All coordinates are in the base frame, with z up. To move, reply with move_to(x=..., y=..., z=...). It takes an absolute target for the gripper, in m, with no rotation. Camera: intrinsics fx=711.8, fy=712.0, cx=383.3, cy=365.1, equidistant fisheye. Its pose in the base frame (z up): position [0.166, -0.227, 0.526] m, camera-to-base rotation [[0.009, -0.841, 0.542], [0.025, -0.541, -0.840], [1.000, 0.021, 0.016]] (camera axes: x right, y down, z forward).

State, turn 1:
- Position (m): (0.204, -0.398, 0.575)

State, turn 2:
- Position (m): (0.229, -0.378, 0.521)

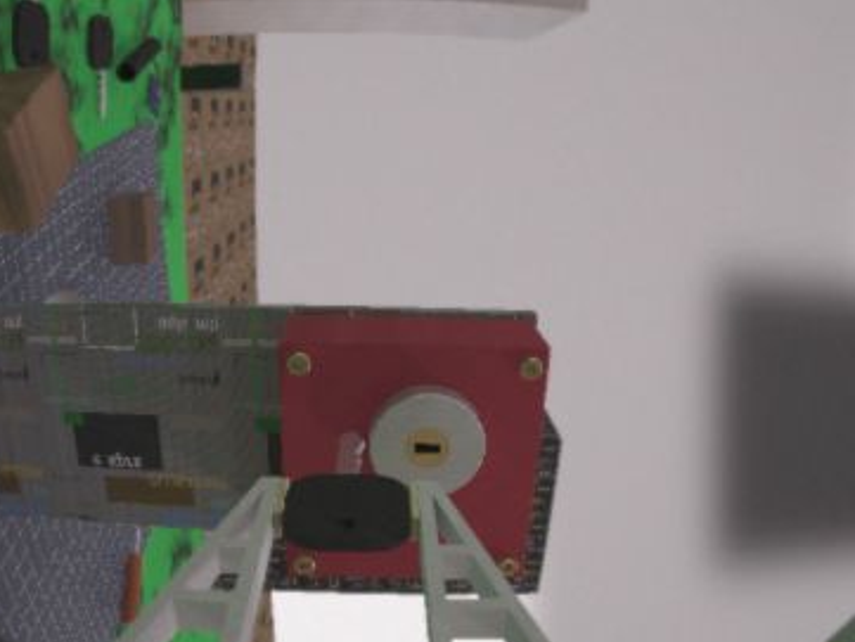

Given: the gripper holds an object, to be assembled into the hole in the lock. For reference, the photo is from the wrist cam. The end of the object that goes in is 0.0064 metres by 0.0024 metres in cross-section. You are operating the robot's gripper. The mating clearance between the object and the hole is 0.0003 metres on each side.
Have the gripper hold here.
move_to(x=0.229, y=-0.378, z=0.521)
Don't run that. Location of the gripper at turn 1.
(0.204, -0.398, 0.575)
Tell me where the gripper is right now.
(0.229, -0.378, 0.521)
